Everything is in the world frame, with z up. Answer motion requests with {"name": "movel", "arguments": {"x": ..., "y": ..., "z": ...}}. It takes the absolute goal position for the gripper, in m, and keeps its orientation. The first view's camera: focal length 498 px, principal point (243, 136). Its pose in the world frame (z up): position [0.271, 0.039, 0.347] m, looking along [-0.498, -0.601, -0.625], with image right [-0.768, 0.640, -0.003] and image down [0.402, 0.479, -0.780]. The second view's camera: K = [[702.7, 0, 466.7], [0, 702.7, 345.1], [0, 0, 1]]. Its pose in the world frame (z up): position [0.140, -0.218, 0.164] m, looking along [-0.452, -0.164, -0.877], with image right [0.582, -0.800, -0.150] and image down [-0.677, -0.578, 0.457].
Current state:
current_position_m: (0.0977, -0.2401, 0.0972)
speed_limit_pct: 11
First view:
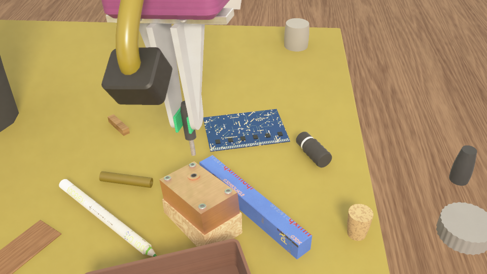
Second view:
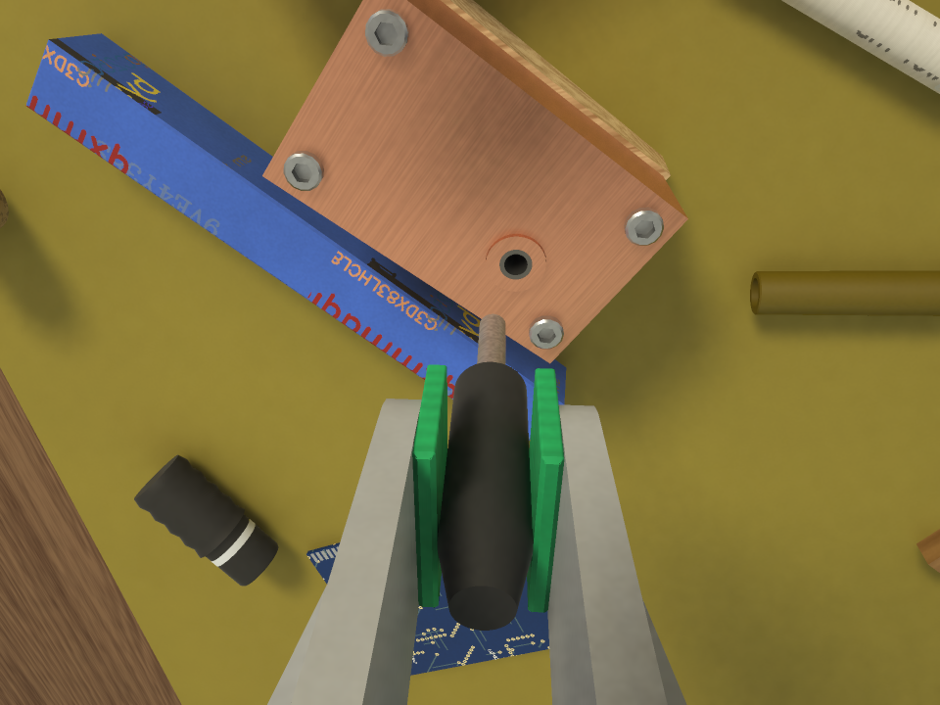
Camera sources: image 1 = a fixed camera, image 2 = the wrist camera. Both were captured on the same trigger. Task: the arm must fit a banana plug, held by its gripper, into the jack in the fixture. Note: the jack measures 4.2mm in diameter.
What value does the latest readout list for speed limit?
11%
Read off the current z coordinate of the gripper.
0.0972
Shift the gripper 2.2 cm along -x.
{"name": "movel", "arguments": {"x": 0.0757, "y": -0.2401, "z": 0.0972}}
